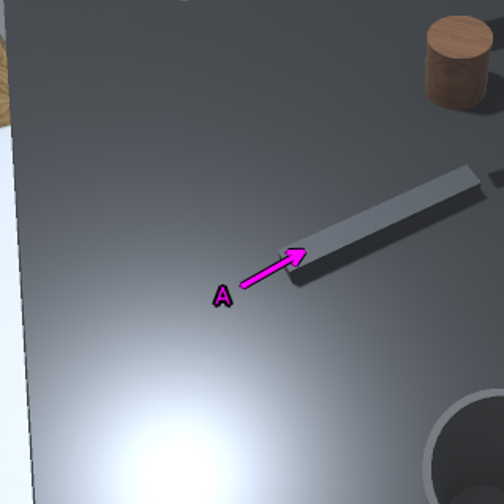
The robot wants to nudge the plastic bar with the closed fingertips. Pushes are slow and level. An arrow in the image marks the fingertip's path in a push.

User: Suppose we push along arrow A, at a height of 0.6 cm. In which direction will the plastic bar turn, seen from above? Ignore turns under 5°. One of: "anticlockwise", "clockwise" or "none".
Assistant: none
